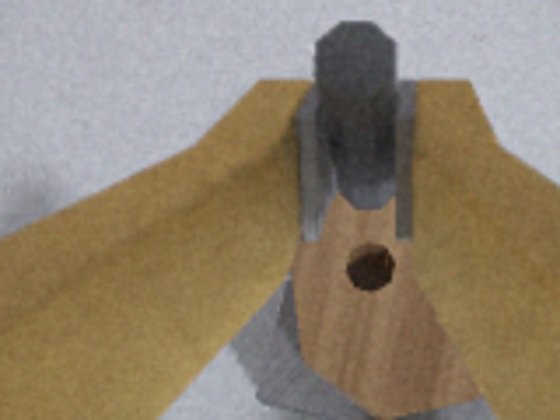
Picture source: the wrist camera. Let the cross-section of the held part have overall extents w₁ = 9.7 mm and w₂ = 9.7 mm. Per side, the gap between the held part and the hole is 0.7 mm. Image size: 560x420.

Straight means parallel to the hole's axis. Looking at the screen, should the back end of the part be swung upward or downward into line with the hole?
downward
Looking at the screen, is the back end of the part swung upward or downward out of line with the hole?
upward
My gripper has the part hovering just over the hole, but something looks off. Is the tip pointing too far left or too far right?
Too far right.
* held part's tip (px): (369, 181)
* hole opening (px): (370, 267)
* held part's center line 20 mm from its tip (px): (363, 134)
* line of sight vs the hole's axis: 12°
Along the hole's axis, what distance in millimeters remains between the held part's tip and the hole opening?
Unclear when looking along the axis: about 48 to 70 mm. A look from the side would help.
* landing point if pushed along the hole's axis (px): (359, 263)
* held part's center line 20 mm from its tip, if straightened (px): (374, 140)
